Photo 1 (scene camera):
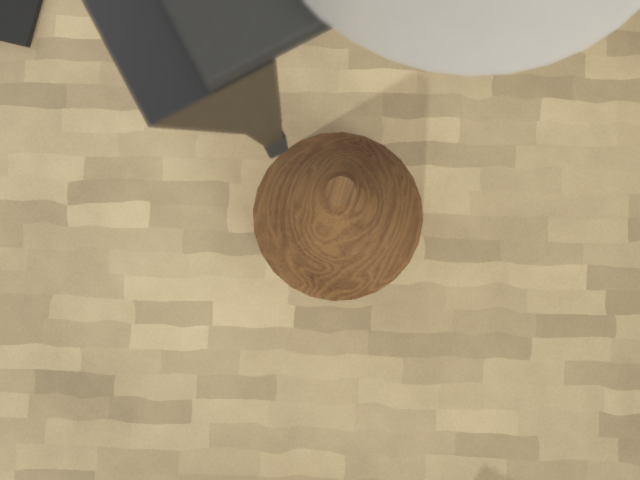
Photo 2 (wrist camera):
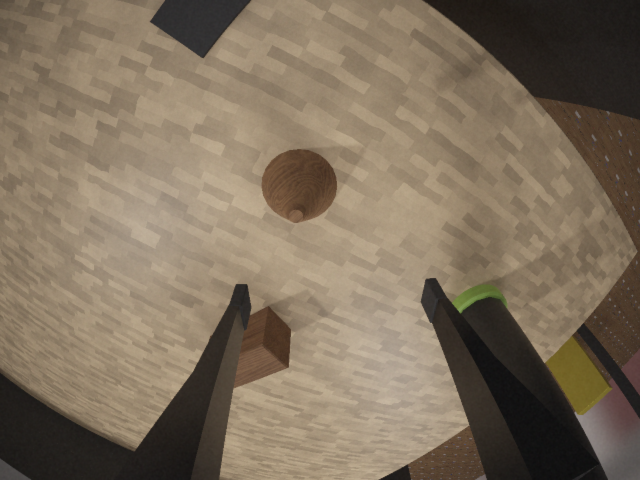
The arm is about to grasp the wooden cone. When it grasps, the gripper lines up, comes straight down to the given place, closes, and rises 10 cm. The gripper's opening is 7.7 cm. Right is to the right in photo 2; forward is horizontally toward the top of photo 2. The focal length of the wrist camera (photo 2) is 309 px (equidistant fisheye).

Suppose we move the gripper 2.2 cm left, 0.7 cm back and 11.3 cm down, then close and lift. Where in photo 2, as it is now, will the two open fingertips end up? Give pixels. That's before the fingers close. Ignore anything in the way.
(247, 212) and (347, 209)

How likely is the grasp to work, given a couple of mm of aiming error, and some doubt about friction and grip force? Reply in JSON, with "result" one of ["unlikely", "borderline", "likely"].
{"result": "likely"}

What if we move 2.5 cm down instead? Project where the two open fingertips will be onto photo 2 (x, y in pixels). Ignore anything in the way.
(257, 265) and (408, 261)

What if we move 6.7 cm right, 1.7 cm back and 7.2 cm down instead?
(370, 247) and (472, 244)

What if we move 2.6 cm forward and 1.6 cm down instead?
(249, 225) and (420, 222)
